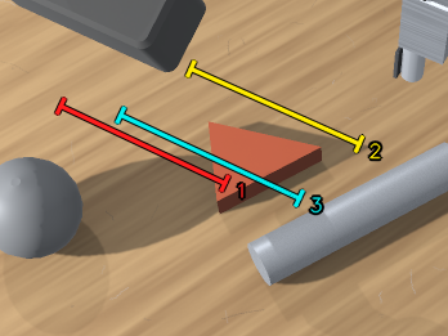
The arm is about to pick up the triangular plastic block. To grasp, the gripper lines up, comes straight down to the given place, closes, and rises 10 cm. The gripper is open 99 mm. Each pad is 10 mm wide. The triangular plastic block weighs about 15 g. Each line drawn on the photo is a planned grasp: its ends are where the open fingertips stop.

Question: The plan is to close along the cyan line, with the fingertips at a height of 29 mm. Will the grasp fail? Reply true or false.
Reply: true
